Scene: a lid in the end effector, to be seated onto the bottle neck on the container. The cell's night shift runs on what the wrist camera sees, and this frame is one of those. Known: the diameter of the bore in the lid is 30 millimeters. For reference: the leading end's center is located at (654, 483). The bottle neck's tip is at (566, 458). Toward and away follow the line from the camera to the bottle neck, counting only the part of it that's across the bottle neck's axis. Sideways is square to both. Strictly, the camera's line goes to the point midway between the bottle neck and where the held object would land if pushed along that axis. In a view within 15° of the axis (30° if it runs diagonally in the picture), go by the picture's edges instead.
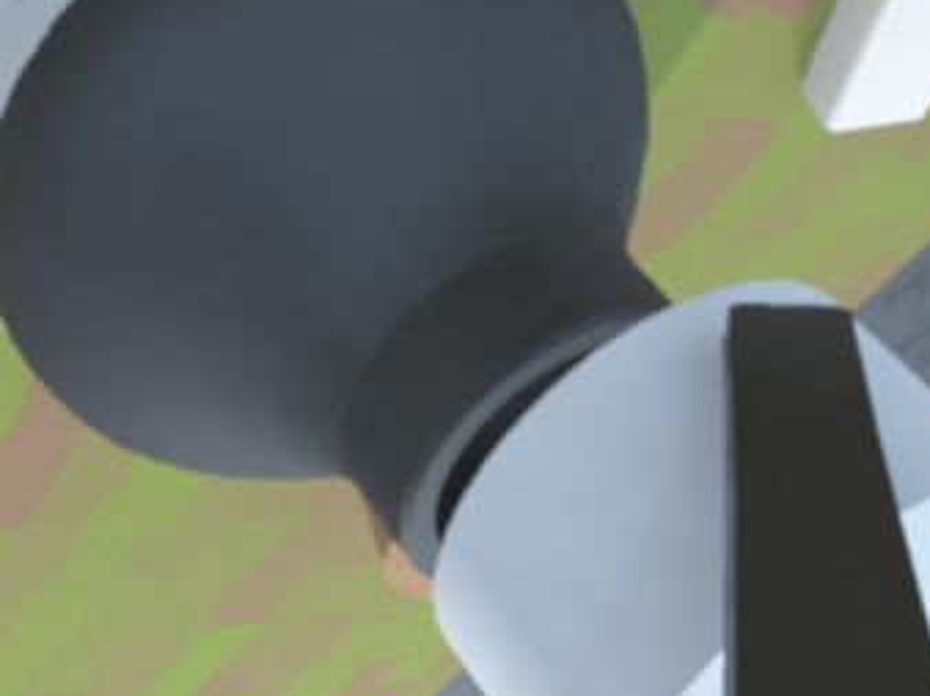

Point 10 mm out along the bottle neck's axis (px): (639, 547)
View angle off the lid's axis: 61°
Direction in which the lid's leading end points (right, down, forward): [-0.58, -0.64, 0.51]
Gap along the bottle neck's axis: 12.4 mm
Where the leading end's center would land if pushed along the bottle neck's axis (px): (555, 368)
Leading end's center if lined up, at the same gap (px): (657, 569)
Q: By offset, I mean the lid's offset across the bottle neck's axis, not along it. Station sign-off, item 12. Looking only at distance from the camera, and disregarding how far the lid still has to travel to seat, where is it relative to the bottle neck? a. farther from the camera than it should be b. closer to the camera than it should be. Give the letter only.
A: b
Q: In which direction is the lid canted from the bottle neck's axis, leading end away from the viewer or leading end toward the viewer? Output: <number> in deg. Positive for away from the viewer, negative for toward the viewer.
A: 1
